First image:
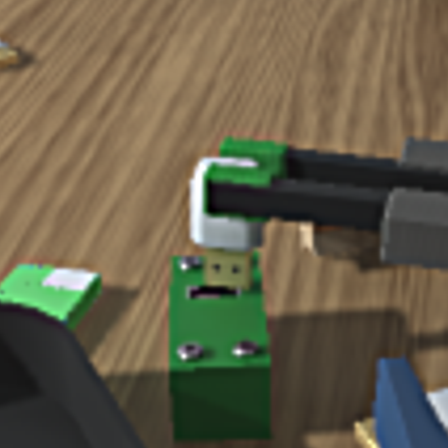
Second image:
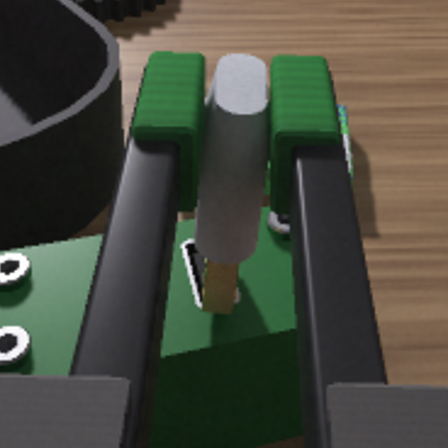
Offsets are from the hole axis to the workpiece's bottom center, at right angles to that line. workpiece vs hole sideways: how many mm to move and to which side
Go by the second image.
1 mm, left
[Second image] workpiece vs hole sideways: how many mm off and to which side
1 mm, right
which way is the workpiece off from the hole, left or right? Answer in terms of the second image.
right
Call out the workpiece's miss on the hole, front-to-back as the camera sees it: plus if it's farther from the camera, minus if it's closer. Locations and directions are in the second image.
-4 mm
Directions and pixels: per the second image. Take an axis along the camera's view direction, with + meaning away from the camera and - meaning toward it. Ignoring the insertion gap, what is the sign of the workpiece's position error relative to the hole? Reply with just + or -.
-
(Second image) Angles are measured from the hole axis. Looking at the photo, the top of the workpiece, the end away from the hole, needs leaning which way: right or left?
left
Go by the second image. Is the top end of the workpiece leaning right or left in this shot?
Right.
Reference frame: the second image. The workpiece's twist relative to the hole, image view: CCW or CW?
CW
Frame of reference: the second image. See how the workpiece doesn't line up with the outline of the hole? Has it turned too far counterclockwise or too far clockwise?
clockwise
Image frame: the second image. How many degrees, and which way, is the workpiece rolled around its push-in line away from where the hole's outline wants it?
16° clockwise.
